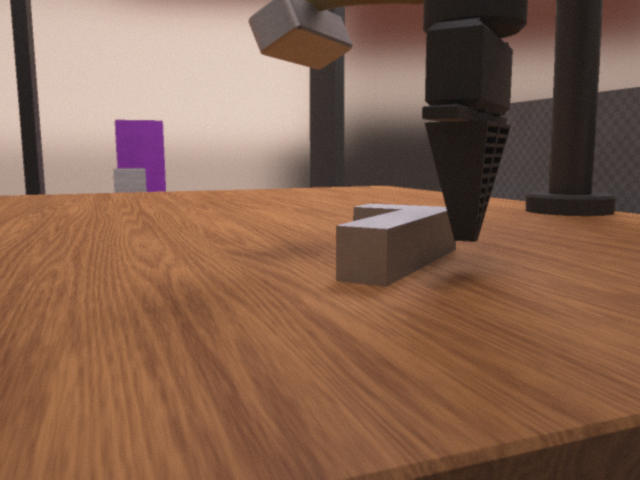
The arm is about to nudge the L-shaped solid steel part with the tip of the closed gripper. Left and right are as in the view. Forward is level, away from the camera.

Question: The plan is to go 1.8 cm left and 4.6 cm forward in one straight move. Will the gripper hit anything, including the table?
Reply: Yes
